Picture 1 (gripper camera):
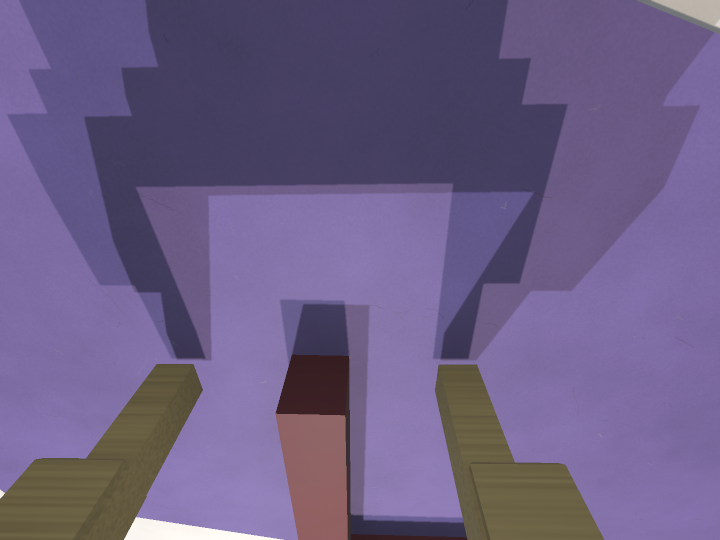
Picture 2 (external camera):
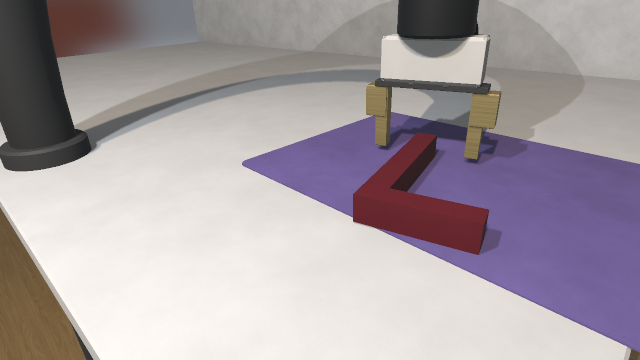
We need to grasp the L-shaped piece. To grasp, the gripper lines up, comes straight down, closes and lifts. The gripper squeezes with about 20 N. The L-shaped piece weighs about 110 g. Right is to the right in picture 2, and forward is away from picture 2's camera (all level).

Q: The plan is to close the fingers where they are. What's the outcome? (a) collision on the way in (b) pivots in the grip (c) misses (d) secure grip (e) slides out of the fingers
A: d
